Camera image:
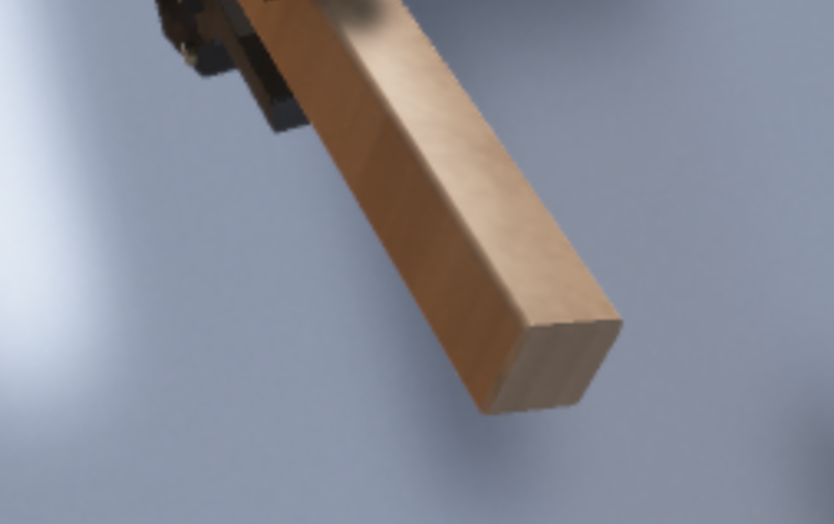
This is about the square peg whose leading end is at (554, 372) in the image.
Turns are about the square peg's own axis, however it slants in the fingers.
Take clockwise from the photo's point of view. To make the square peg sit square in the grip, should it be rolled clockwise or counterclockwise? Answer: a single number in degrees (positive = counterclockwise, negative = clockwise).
20.0

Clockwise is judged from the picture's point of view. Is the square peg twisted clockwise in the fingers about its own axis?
Yes
